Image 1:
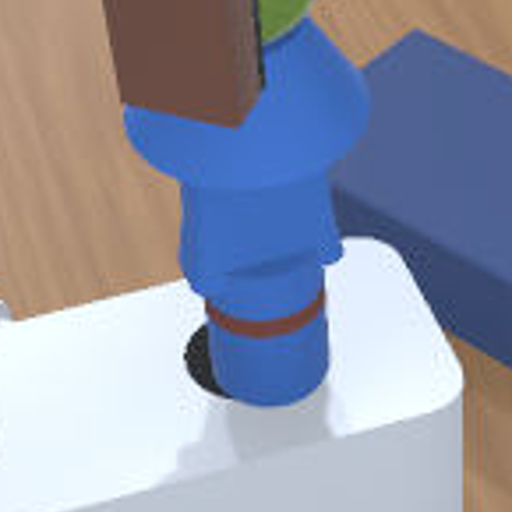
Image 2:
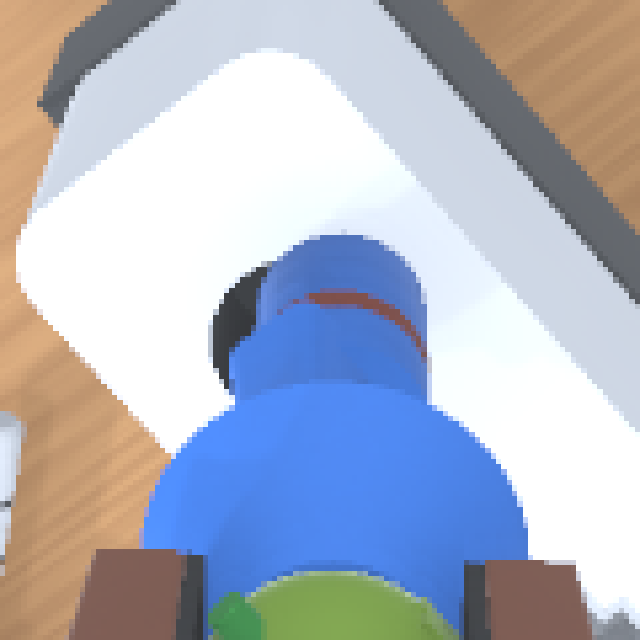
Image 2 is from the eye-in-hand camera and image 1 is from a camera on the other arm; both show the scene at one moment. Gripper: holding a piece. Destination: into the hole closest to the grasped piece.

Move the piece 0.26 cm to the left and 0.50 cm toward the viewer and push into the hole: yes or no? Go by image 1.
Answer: No. That move goes the wrong way. Shift the piece 0.26 cm to the left and 0.50 cm away from the viewer. Then slide it straight in.
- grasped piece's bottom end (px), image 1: (271, 366)
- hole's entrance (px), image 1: (249, 353)
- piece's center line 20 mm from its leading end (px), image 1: (260, 247)
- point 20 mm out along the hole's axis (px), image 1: (239, 235)
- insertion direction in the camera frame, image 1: [0.04, 0.74, 0.67]
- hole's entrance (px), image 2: (302, 343)
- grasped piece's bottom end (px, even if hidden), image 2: (341, 308)
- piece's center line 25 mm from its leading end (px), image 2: (337, 448)
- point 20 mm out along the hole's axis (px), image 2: (293, 451)
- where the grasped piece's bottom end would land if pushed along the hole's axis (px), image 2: (341, 296)
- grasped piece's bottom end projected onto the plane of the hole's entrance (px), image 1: (272, 380)
